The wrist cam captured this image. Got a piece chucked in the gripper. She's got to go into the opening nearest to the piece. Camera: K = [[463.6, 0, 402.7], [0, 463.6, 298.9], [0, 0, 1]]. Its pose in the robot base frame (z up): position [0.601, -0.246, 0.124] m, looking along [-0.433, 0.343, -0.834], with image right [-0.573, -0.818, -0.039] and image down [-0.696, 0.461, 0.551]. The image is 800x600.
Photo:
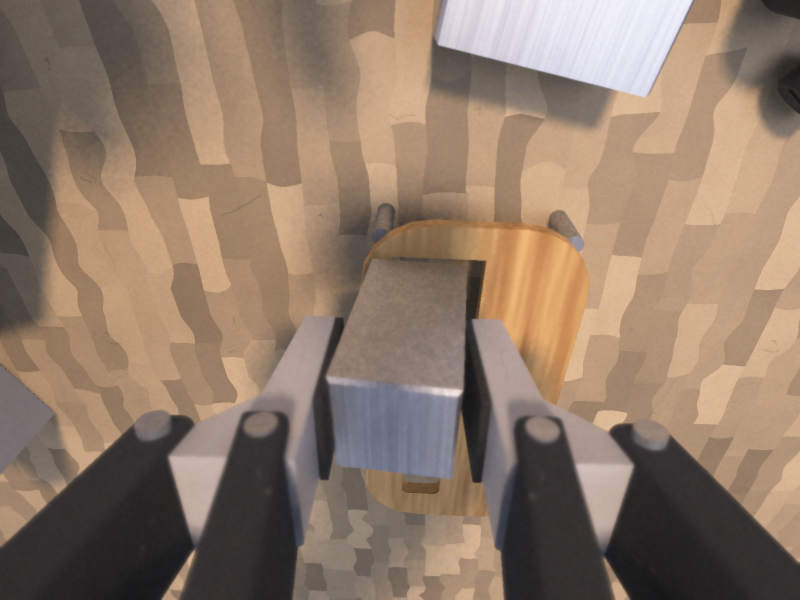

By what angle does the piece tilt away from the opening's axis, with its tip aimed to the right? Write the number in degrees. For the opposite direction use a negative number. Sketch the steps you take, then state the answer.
Tip at [418, 300]
30 mm back along its center line: [402, 379]
If it were straight, that would be at [416, 381]
The difference has a component of 13.4 px to the left
At about 4.89 px/mm, that's 13.4 / 4.89 = 2.7 mm
Its tail end leans asin(2.7 / 30) = 5° that way, so its tip points to the right
Answer: 5
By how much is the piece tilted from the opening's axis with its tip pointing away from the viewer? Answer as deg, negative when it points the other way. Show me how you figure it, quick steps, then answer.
If it were straight, the piece would be seen about 34° from end-on
It's seen about 34° from end-on
Its tail end leans 34 - 34 = 0°
Answer: 0
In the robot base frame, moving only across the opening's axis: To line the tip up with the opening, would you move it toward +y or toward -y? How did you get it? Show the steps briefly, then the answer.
Move to the right ≈ 4.4 mm, along [-0.55, -0.84, 0.00]
Move away from the viewer ≈ 1.1 mm, along [-0.84, 0.55, 0.00]
y: 4.4 × -0.84 + 1.1 × 0.55 = -3.1 mm
Answer: -y
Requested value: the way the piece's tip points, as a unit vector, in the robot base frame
[-0.06, -0.07, -1.00]
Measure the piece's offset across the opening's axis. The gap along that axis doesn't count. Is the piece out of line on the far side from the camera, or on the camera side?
On the camera side, 1.1 mm.
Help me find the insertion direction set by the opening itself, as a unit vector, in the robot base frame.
[0.00, 0.00, -1.00]
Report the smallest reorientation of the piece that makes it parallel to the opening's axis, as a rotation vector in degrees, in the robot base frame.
[4, -3, 0]
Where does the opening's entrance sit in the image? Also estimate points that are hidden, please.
[435, 298]
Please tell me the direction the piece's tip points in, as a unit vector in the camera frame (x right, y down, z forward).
[0.13, -0.54, 0.83]
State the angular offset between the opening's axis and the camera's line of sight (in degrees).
33
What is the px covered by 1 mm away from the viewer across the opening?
3.2
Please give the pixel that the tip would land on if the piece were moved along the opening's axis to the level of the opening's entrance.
[418, 295]
